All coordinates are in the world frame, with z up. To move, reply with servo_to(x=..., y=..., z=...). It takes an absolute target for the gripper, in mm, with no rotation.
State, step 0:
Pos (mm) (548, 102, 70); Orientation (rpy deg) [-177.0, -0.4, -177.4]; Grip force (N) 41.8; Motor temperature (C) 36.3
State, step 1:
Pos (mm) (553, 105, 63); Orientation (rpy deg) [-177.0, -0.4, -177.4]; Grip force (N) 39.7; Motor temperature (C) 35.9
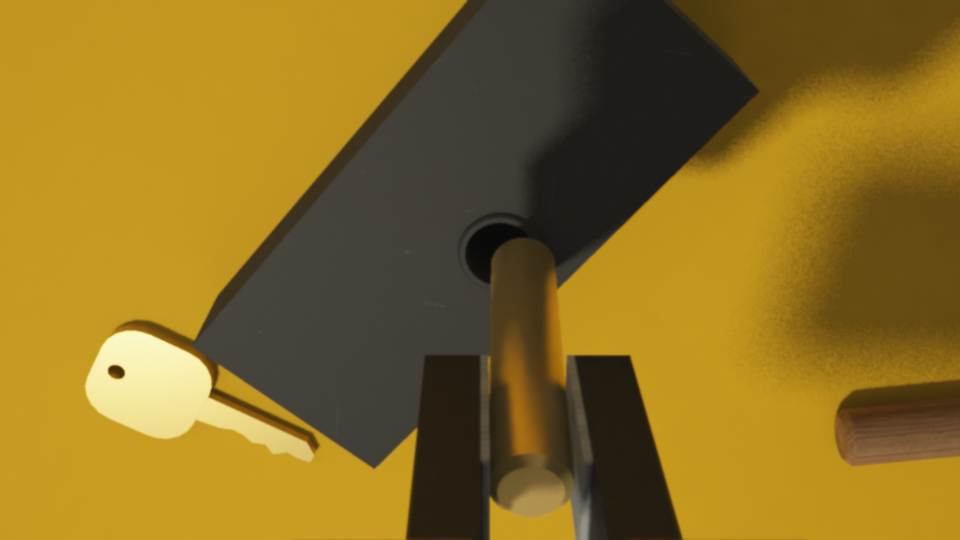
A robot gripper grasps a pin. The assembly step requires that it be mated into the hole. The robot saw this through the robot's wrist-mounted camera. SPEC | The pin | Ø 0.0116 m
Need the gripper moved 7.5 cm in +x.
servo_to(x=628, y=105, z=63)

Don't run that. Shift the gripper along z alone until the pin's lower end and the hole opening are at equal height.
servo_to(x=553, y=105, z=62)

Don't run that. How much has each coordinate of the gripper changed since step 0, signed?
(5, 3, -7)

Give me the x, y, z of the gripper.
(553, 105, 63)
